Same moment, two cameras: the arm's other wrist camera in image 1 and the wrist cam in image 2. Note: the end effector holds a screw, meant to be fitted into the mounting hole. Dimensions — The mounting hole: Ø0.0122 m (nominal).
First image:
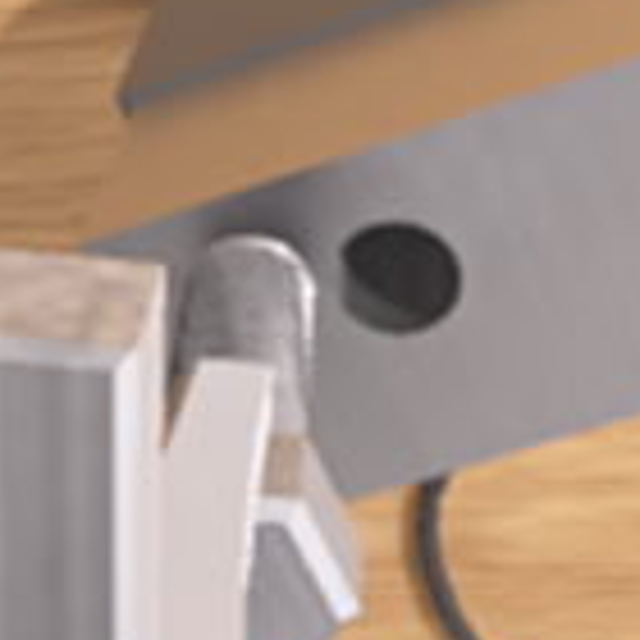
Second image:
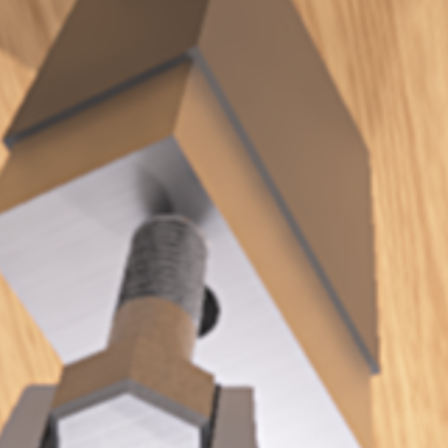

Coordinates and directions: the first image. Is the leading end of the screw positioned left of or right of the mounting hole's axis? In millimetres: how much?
Left, 13.1 mm
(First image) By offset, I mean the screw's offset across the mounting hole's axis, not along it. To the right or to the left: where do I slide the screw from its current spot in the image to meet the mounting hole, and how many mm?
To the right, 13.1 mm
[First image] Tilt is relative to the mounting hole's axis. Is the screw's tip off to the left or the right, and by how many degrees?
The left, 4°
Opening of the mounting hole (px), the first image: (397, 278)
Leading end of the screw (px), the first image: (249, 291)
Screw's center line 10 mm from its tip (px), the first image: (242, 348)
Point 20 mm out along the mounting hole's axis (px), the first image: (382, 395)
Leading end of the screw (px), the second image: (170, 247)
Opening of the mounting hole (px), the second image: (181, 309)
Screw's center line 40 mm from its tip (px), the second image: (135, 424)
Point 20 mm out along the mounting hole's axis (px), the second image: (167, 383)
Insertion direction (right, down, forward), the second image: [0.04, -0.52, 0.86]
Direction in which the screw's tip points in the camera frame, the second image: [0.03, -0.57, 0.82]
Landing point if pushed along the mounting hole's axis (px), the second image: (173, 234)
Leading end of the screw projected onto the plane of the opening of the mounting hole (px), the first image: (254, 270)
